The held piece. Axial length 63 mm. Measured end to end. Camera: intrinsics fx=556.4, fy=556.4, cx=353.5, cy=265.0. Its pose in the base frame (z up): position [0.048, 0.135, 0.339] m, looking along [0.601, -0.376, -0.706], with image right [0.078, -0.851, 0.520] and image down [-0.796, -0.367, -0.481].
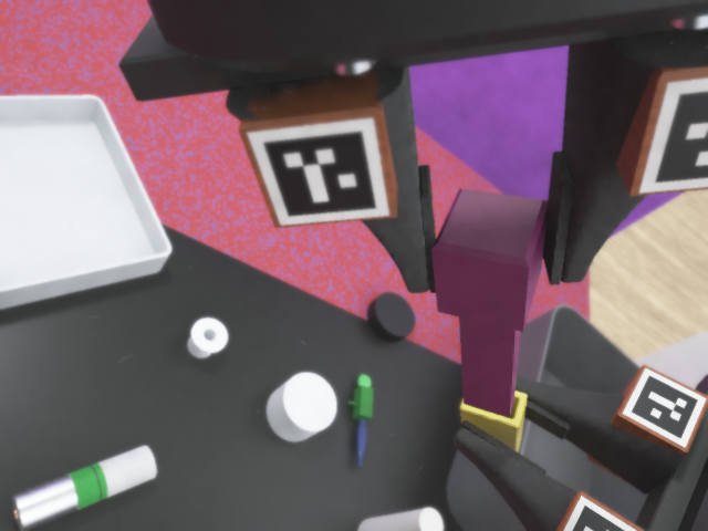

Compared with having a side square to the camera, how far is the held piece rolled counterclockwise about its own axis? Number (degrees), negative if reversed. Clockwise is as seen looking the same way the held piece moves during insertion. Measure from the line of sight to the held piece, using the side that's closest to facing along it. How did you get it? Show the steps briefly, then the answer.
Across its tip, its midline runs from (466, 395) to (512, 408)
Square to the camera, that would run from (465, 399) to (512, 403)
So it's rolled about 14° clockwise
Final answer: -14

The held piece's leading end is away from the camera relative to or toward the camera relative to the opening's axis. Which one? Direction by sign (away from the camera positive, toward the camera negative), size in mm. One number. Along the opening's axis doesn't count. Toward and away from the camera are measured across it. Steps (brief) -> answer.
Tip at (489, 401), opening at (493, 401)
Gap along the axis ≈ 11.1 mm
Pushed straight in, it lands at (488, 418)
Its miss has a component of 17.7 px toward the camera
Scale that way ≈ 3.48 px/mm
Offset = 17.7 / 3.48 = 5.1 mm
Final answer: -5.1

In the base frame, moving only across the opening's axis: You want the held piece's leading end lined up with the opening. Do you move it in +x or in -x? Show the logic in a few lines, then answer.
Move right ≈ 1.2 mm, along [-0.08, -0.74, 0.67]
Move away from the camera ≈ 5.1 mm, along [1.00, -0.06, 0.06]
x: 1.2 × -0.08 + 5.1 × 1.0 = 5.0 mm
Final answer: +x

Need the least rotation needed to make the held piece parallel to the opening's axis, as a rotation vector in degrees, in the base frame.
[0, -4, 3]

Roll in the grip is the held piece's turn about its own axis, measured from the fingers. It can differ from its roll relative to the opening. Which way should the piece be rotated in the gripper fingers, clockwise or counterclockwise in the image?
Counterclockwise

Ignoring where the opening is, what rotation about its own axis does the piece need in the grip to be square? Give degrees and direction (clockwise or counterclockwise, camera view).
21° counterclockwise

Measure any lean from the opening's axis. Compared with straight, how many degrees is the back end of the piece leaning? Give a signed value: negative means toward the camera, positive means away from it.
+5°

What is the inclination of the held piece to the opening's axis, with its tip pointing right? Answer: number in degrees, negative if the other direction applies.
0

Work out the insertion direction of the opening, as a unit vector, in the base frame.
[0.00, -0.67, -0.74]
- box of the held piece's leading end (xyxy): [463, 385, 514, 418]
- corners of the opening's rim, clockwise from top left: (474, 384), (519, 397), (513, 419), (467, 404)
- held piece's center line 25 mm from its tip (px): (489, 345)
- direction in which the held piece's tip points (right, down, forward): [0.17, 0.67, 0.72]
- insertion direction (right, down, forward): [0.18, 0.60, 0.78]
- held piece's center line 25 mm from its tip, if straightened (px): (489, 354)
